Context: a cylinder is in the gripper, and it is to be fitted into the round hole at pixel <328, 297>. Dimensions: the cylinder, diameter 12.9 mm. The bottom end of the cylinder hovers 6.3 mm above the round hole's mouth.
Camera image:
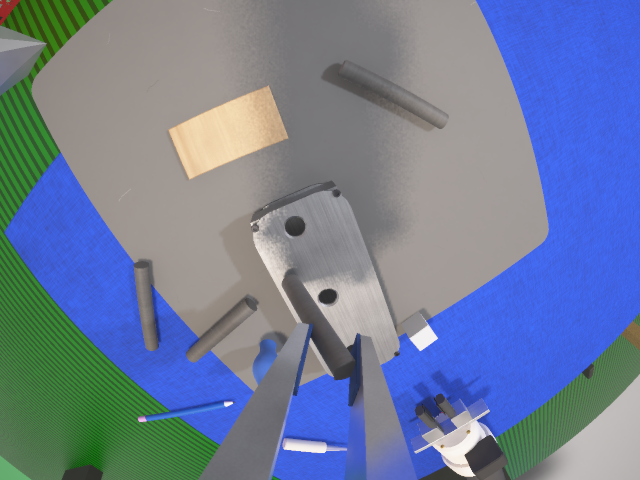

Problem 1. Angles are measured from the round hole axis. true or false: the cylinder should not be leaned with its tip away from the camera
false
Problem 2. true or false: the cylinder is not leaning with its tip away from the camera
true
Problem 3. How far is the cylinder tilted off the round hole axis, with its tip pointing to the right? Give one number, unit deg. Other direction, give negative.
-15
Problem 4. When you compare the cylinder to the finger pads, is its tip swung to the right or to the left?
left
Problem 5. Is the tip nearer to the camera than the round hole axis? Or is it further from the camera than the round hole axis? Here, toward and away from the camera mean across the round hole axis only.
nearer
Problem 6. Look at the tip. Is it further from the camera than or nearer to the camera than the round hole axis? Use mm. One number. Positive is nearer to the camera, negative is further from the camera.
22
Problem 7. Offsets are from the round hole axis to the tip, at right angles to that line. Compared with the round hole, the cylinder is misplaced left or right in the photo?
Left
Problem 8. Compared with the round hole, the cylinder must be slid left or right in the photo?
Right
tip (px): (290, 282)
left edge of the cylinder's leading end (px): (281, 285)
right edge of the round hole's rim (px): (337, 296)
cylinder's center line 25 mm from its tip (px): (303, 303)
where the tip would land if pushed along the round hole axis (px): (290, 278)
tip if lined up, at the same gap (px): (329, 302)
